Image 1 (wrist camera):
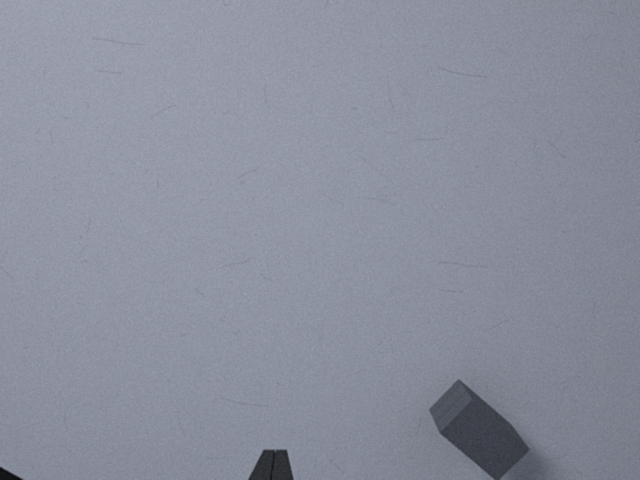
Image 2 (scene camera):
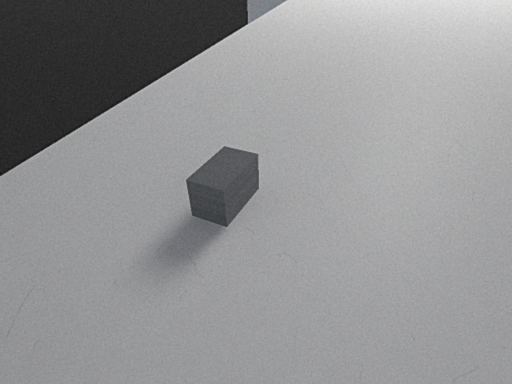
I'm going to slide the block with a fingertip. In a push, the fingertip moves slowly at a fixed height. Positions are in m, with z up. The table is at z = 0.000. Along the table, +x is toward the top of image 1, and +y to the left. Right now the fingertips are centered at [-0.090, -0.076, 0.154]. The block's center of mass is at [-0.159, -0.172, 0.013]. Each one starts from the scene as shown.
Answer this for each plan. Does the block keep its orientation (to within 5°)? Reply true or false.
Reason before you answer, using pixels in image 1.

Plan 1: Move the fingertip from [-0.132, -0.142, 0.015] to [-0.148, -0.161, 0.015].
Center of mass: [477, 428]
Path: [424, 383] to [458, 412]
The line of the push goes through the center of mass.
That leaves almost no lever to turn it.
Answer: true

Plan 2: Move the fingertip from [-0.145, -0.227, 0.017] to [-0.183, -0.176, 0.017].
Center of mass: [477, 428]
Path: [586, 408] to [485, 475]
Looking along the push, its line passes 0.022 m left of the center of mass.
Pushing on the left turns it clockwise.
Answer: false

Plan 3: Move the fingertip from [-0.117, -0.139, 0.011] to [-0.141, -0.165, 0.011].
Center of mass: [477, 428]
Path: [416, 352] to [465, 395]
Looking along the push, its line passes 0.009 m left of the center of mass.
Pushing on the left turns it clockwise.
Answer: false
